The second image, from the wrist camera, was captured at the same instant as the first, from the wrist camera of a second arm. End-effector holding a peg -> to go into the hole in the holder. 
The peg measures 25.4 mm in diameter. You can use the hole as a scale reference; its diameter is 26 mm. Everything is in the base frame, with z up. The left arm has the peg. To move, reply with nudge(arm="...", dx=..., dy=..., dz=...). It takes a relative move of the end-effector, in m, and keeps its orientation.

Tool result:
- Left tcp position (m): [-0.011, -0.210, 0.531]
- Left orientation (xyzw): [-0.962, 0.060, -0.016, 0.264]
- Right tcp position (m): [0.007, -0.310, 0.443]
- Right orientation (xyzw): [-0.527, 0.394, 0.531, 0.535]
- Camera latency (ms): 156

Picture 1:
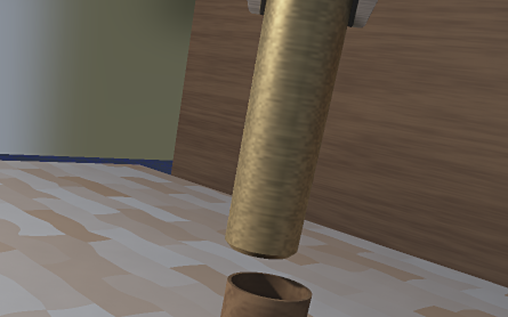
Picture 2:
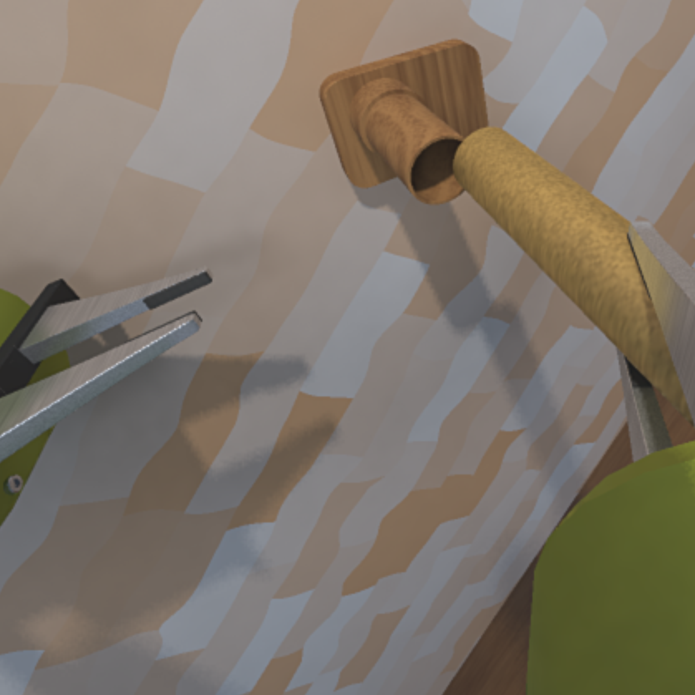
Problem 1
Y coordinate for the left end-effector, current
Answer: -0.210 m
